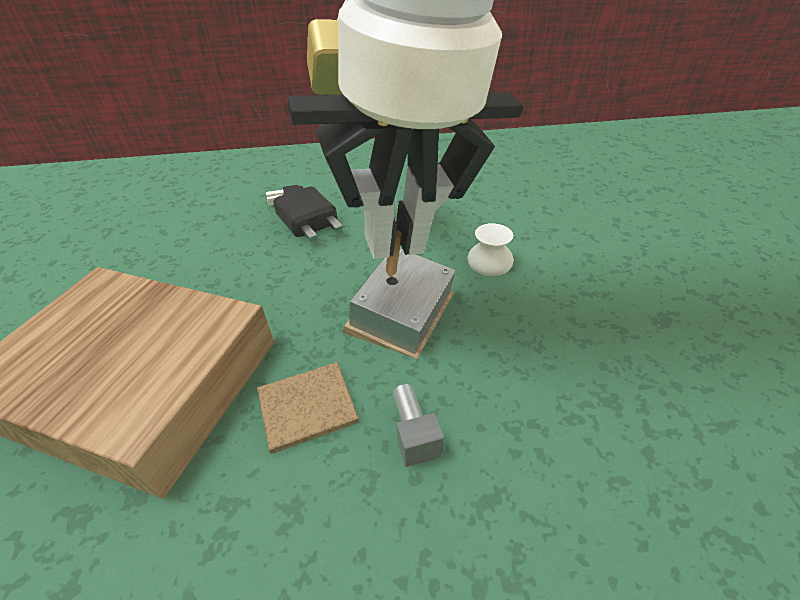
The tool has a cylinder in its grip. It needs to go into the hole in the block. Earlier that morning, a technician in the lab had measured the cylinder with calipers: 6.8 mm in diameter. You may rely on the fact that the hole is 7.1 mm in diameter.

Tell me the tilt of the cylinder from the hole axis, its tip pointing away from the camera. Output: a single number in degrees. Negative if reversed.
1
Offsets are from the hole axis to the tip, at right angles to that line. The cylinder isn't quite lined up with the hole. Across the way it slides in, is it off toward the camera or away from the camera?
toward
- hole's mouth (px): (392, 280)
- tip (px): (390, 275)
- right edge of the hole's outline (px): (397, 281)
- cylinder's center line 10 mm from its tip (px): (392, 263)
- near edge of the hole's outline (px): (391, 284)
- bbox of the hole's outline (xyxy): [386, 276, 397, 284]
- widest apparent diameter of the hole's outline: 12 px
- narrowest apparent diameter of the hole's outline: 8 px
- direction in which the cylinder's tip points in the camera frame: [-0.10, 0.67, 0.74]
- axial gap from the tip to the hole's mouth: 6.4 mm
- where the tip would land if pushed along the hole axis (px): (389, 282)
